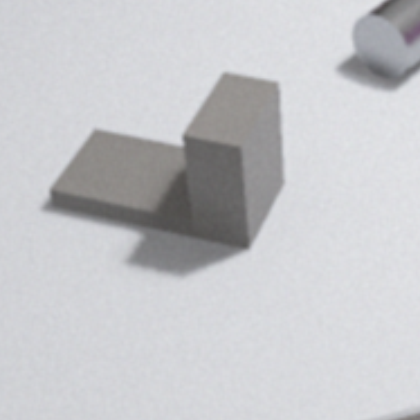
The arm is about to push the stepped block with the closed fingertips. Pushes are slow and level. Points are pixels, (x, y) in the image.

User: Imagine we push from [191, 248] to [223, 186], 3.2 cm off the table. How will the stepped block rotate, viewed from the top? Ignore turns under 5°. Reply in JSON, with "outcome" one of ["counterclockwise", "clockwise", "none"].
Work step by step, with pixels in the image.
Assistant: In the image, it goes mostly up.
The center of mass is at [204, 167]. Projected to the push's height, it's at [203, 153].
The push's line passes right of the center of mass.
Pushing up, right of the center of mass, turns it counterclockwise.
Answer: {"outcome": "counterclockwise"}
